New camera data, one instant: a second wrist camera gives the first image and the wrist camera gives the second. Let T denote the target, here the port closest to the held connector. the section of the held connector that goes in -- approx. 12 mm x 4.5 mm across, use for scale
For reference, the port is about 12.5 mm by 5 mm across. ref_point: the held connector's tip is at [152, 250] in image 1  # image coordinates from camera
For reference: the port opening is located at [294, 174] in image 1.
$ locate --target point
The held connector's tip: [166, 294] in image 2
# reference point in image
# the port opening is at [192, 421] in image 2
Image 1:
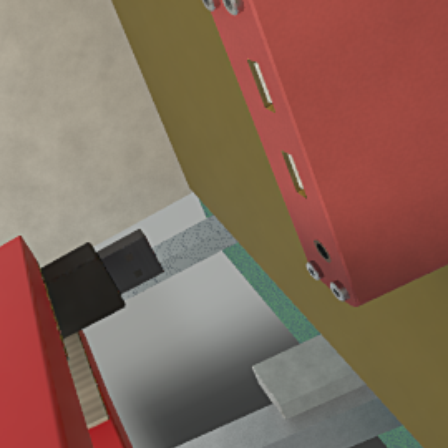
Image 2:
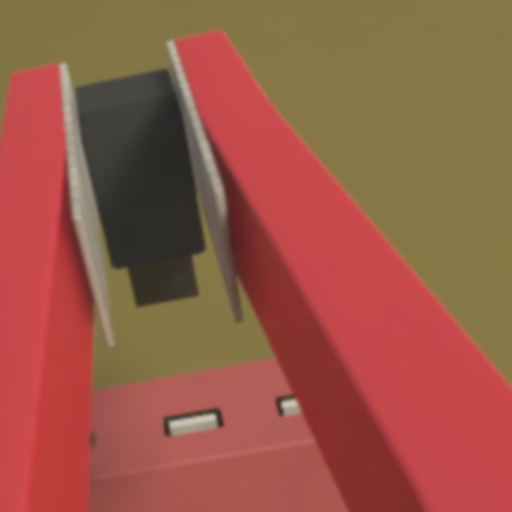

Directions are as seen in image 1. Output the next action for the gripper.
It's lined up and straight, so push it straight in.

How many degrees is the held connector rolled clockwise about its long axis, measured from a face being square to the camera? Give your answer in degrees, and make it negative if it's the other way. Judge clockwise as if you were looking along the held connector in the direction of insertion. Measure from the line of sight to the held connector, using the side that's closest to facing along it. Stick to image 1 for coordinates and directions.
+32
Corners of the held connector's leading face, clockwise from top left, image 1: [139, 227], [145, 235], [165, 272], [159, 264]
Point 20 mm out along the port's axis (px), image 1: [213, 217]
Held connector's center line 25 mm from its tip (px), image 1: [62, 298]
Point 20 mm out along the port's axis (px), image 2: [178, 353]
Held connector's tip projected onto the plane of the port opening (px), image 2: [192, 421]
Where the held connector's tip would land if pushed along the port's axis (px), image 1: [294, 174]
